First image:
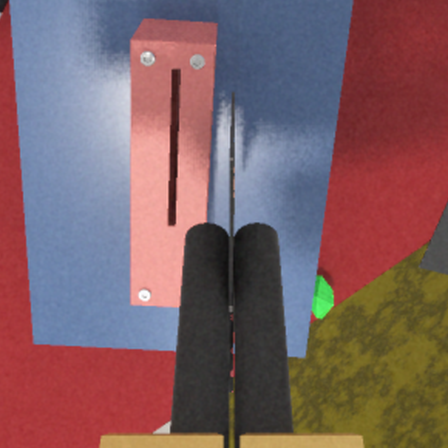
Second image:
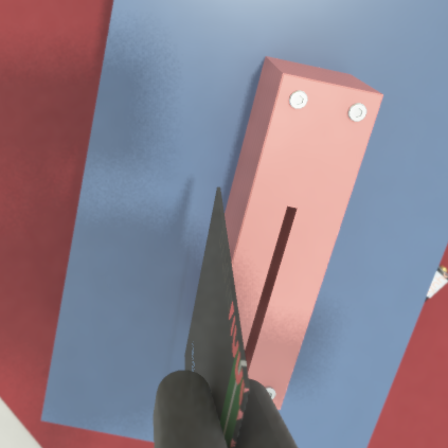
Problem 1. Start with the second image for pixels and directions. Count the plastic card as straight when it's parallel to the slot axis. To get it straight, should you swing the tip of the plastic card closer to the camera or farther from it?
farther
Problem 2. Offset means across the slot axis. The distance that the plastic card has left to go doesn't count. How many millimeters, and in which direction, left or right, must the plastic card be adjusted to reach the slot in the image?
16.7 mm, right
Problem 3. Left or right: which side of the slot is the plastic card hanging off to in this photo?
left
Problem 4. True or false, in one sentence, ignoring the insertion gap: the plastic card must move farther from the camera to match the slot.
True, it must move farther from the camera.
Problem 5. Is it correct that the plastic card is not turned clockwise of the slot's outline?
Yes
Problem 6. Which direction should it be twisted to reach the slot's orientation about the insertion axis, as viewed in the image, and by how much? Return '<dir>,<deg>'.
clockwise,4
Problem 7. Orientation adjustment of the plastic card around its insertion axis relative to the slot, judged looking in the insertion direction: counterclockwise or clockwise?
clockwise
